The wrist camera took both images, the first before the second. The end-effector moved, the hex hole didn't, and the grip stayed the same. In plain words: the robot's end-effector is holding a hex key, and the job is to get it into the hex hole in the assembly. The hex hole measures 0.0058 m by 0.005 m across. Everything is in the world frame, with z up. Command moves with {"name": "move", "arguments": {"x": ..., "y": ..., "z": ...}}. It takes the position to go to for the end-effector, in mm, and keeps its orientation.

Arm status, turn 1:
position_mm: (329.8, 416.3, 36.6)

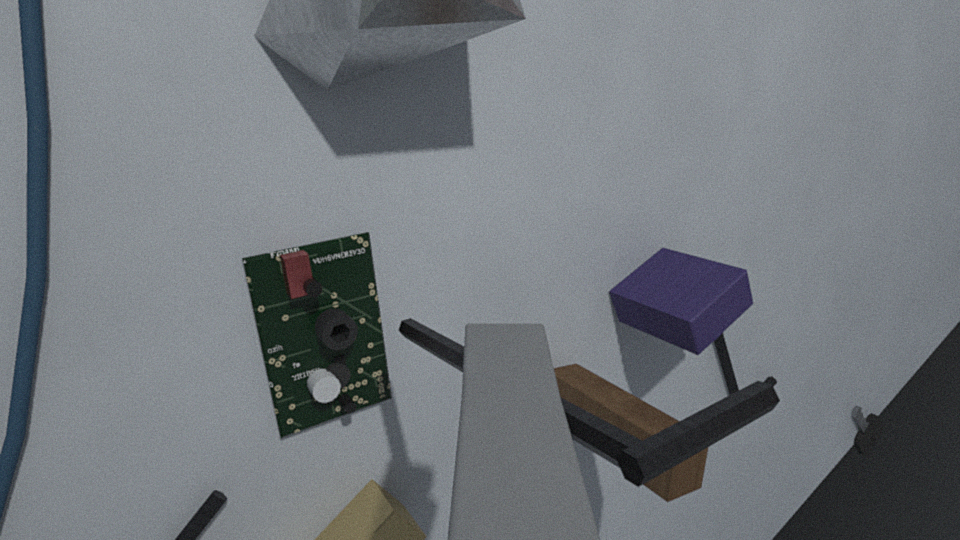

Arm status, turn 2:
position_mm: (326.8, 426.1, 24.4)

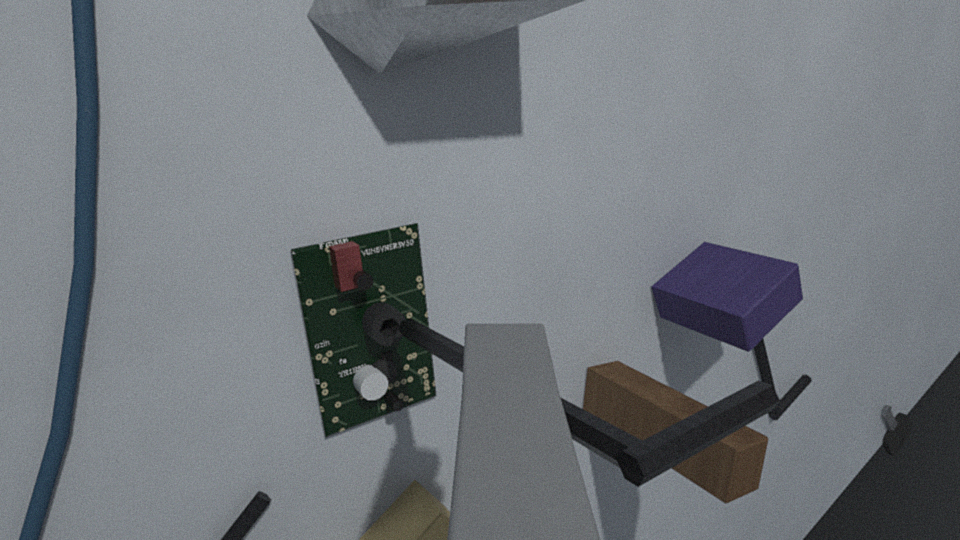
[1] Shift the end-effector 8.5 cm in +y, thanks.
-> {"name": "move", "arguments": {"x": 326.8, "y": 511.1, "z": 24.4}}
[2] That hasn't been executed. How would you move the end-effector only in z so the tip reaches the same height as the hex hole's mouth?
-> {"name": "move", "arguments": {"x": 326.8, "y": 426.1, "z": 16.4}}
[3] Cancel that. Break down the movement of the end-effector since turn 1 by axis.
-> (-3.0, 9.8, -12.2)
